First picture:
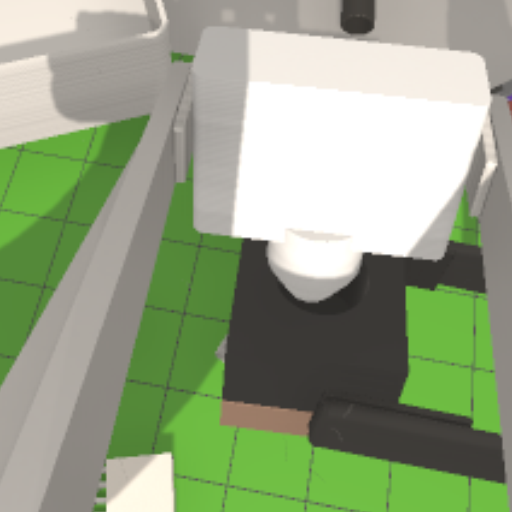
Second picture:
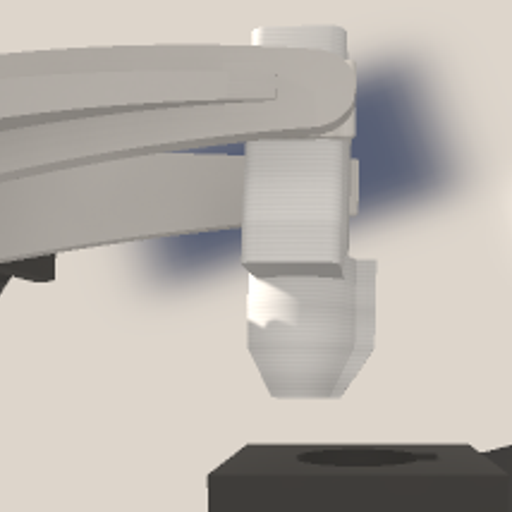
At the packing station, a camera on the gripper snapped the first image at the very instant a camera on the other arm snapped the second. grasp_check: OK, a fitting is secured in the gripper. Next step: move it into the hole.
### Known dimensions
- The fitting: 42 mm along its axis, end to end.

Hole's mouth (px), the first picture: (321, 273)
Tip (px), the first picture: (310, 281)
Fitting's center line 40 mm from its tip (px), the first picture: (338, 79)
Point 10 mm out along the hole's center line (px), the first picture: (329, 235)
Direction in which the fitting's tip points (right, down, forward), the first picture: [-0.05, 0.77, 0.63]
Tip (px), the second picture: (301, 397)
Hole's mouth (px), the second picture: (358, 456)
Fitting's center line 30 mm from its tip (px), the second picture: (306, 170)
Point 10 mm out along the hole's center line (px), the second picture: (358, 377)
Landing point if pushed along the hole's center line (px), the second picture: (301, 454)
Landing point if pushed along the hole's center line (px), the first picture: (305, 308)
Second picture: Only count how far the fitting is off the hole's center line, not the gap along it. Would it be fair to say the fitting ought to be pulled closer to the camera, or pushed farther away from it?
pulled
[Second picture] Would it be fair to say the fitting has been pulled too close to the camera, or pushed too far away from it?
pushed
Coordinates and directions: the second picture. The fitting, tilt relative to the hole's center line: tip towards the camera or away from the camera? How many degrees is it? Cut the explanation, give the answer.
Towards, 1 degree
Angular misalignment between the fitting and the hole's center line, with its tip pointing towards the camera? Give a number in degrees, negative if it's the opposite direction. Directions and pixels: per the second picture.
1
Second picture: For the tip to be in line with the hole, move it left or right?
Right
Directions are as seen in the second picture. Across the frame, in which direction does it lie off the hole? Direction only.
left
